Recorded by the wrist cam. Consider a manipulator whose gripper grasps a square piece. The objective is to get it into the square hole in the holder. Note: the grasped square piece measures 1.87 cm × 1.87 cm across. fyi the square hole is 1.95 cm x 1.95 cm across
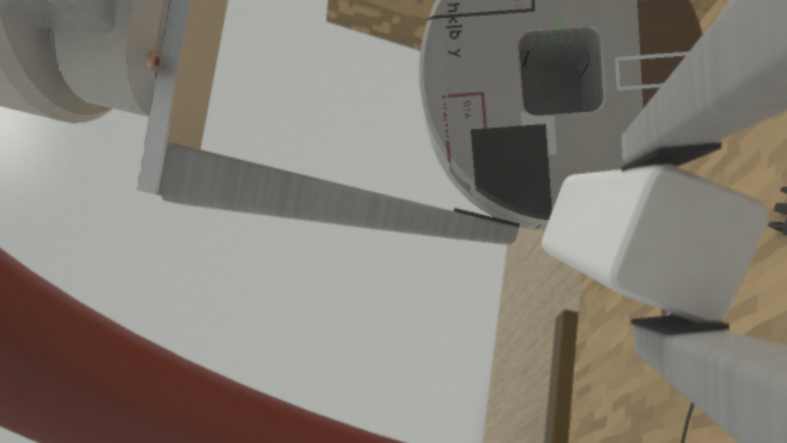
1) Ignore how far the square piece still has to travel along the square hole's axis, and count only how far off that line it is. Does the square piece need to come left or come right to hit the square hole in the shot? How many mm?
Left, 5 mm
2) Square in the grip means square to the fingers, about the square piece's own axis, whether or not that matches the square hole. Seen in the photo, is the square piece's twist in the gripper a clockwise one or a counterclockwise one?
It's a clockwise twist.
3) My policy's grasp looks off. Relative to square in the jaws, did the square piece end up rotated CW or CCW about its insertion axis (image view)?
CW
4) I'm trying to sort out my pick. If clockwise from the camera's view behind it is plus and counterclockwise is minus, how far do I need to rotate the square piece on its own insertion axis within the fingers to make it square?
-25°
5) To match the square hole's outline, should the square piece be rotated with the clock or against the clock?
against
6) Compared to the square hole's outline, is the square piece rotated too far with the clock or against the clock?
with
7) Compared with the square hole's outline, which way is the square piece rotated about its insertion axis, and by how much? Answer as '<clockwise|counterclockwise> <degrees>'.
clockwise 24
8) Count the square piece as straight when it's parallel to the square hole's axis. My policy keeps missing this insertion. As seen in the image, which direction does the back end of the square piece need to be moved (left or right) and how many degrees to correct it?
Left, 2 degrees
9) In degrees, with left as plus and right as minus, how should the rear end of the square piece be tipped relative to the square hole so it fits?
+2°
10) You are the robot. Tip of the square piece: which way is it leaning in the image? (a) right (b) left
b
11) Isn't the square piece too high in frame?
No
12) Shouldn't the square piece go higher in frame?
Yes
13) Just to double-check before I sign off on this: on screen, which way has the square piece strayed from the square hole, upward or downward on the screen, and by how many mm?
Downward, 37 mm
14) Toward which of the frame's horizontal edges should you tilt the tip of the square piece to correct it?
Toward the bottom edge
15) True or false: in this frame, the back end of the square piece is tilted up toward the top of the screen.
False
